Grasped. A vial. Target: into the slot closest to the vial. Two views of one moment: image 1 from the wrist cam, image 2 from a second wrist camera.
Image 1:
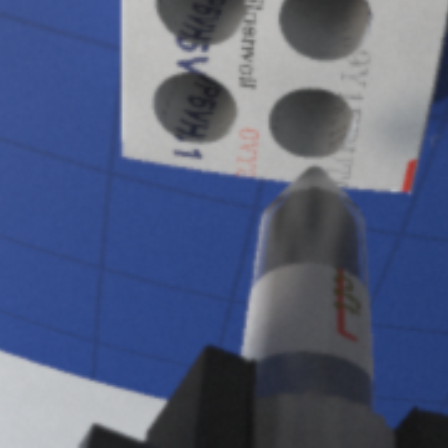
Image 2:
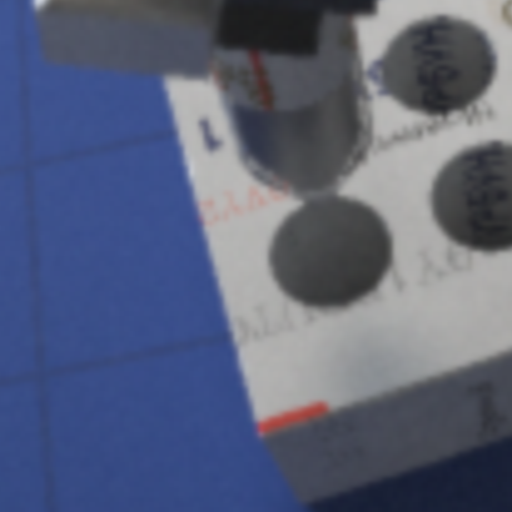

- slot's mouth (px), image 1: (311, 124)
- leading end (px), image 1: (315, 175)
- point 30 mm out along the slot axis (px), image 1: (304, 213)
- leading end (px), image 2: (319, 193)
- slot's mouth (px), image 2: (330, 251)
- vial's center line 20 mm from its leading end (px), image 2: (299, 115)
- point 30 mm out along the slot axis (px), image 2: (295, 148)
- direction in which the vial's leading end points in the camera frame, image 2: [0.18, 0.60, 0.78]
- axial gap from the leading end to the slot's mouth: 19 mm
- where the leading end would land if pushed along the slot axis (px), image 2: (340, 256)
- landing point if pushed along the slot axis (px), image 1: (318, 120)
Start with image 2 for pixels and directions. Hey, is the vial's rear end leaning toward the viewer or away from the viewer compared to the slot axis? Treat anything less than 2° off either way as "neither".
neither
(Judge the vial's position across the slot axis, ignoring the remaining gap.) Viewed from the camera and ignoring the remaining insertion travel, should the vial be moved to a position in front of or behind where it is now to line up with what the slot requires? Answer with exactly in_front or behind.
behind
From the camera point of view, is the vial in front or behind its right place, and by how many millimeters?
In front, 1 mm
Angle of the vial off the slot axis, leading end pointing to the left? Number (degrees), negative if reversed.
2
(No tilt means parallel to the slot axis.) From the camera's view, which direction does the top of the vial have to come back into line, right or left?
Left
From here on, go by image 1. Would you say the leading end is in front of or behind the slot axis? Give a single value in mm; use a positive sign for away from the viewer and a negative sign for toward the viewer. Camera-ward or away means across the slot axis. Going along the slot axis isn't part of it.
-1
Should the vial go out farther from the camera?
Yes
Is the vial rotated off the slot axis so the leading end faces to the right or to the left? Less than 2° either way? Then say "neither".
neither
